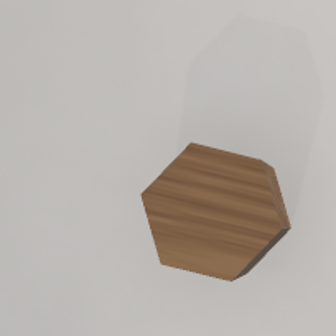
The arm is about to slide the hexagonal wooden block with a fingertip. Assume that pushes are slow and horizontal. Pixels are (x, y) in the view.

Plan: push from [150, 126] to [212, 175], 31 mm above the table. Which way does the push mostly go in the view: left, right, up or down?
right

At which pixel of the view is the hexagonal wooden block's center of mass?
[221, 212]

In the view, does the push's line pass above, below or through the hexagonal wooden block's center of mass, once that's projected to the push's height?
Above it

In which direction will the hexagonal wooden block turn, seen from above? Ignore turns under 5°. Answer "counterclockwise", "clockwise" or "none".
clockwise
